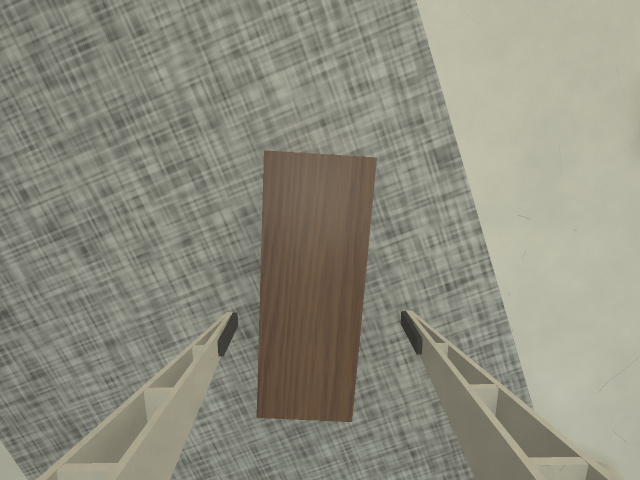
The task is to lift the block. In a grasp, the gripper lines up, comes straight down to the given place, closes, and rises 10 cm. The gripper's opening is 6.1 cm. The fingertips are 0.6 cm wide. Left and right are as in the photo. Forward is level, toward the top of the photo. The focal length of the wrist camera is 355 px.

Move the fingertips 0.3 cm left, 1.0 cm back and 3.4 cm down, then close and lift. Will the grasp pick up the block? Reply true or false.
false

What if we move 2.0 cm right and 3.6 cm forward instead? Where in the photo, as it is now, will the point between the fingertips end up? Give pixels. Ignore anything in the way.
(376, 221)
